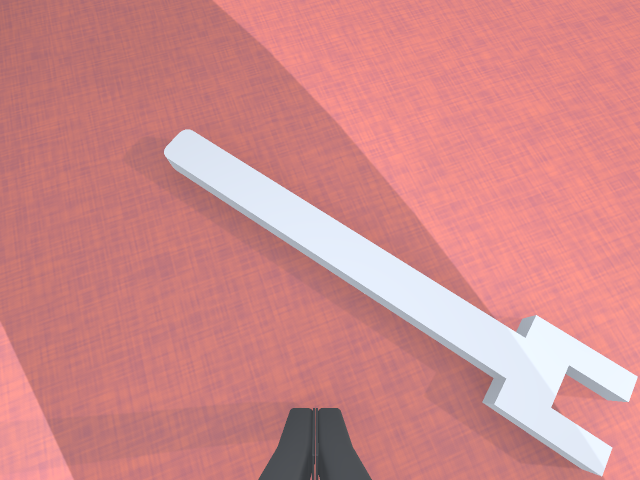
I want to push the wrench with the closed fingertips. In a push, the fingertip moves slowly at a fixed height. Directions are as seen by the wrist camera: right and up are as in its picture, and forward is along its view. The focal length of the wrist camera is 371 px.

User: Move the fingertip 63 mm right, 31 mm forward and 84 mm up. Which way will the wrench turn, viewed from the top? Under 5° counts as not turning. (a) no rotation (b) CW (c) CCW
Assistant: c
